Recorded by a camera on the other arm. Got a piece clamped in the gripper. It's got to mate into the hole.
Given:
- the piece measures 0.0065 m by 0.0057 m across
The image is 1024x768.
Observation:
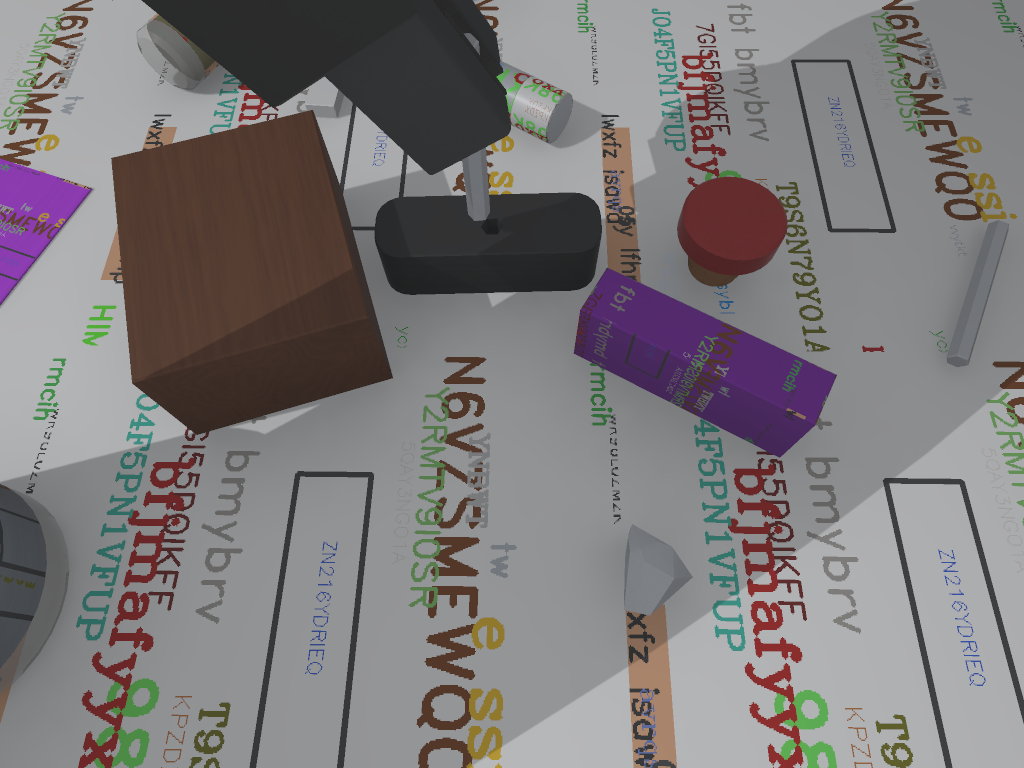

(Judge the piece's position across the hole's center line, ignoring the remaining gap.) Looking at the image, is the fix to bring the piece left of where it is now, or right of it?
The fix is to bring it right.

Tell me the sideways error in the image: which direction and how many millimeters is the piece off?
Left, 3.5 mm

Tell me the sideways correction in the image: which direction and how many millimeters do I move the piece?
Right, 3.5 mm

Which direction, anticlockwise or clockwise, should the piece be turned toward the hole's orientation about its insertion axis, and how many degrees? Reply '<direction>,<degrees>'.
clockwise,6

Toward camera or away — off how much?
1.7 mm toward the camera.
